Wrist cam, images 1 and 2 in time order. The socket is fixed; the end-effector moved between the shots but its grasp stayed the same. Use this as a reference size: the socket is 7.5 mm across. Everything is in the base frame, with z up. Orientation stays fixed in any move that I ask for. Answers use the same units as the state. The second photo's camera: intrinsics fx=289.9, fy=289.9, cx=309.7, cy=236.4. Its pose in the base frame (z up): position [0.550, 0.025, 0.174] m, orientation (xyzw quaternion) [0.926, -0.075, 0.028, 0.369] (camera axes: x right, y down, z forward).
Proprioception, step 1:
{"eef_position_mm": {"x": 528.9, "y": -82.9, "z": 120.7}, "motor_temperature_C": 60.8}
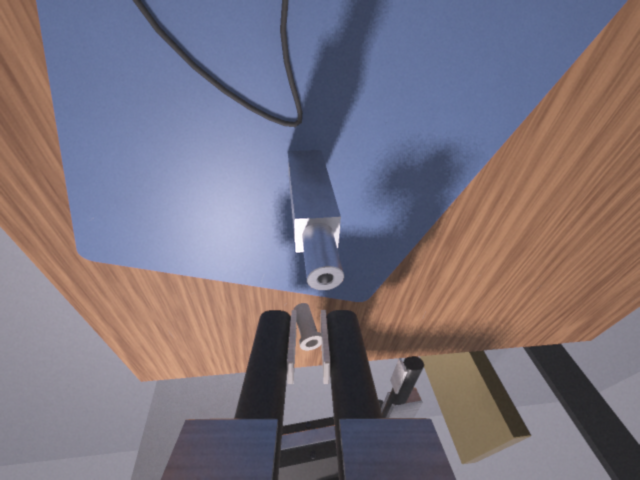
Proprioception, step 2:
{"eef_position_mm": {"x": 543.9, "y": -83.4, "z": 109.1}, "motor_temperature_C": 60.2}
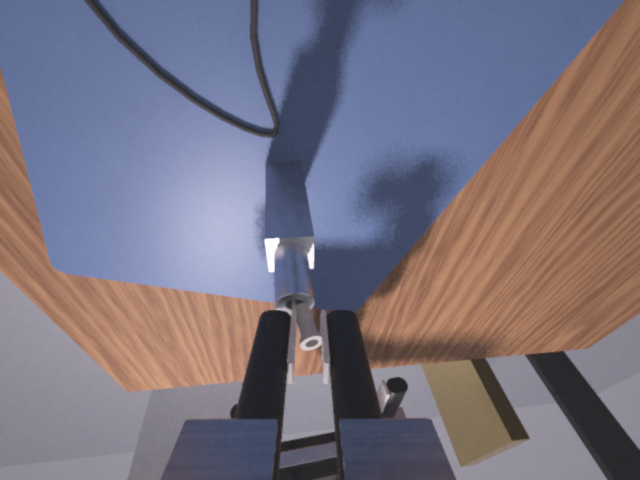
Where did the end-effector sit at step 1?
{"x": 528.9, "y": -82.9, "z": 120.7}

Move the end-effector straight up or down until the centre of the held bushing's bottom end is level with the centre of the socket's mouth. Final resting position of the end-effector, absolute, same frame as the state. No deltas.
{"x": 543.9, "y": -83.4, "z": 108.4}

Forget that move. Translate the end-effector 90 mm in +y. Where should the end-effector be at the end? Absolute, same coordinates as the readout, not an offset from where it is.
{"x": 543.9, "y": 6.6, "z": 109.1}
